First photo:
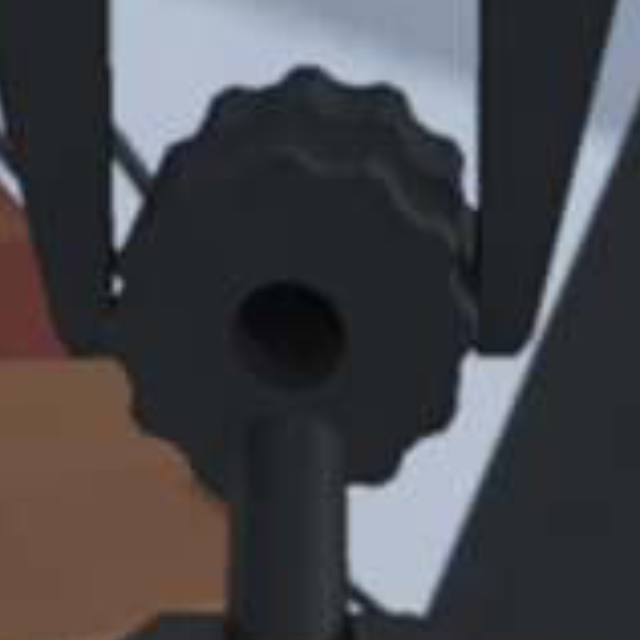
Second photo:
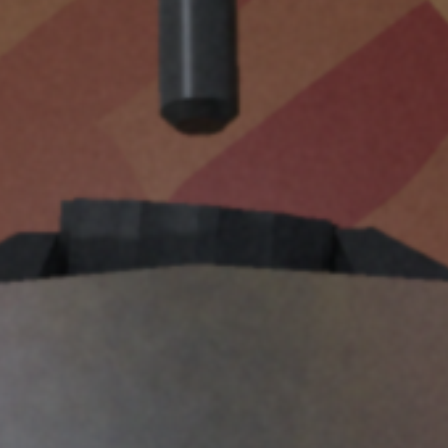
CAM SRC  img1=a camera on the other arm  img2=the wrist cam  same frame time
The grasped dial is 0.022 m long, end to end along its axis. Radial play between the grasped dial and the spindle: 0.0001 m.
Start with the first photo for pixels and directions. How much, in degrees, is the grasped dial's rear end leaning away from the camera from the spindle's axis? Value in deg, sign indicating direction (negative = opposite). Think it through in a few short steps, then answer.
Leading end at (288, 337)
20 mm back along its center line: (312, 242)
If it were straight, that would be at (288, 182)
The difference has a component of 54.6 px away from the camera
At about 10.45 px/mm, that's 54.6 / 10.45 = 5.2 mm
Its rear end leans asin(5.2 / 20) = 15° that way, so its leading end points toward the camera
=> 15
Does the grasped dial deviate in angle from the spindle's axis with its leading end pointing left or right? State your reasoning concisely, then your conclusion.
Leading end at (288, 337)
20 mm back along its center line: (312, 242)
If it were straight, that would be at (288, 182)
The difference has a component of 24.4 px right
At about 12.46 px/mm, that's 24.4 / 12.46 = 2.0 mm
Its rear end leans asin(2.0 / 20) = 6° that way, so its leading end points left
=> left
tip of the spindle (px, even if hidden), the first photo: (287, 443)
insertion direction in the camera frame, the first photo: [0.00, 0.72, -0.70]
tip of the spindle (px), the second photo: (199, 126)
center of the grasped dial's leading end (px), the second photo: (200, 212)
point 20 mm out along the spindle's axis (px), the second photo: (202, 315)
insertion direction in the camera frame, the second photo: [-0.02, -0.96, 0.29]
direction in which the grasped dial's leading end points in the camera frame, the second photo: [0.08, -1.00, 0.03]
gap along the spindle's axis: 9.9 mm
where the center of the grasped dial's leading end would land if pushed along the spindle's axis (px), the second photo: (199, 120)
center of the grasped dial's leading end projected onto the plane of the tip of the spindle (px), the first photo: (288, 423)
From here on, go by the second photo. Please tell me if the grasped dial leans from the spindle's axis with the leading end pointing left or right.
right
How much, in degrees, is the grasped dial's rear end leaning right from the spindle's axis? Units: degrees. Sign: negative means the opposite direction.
-6
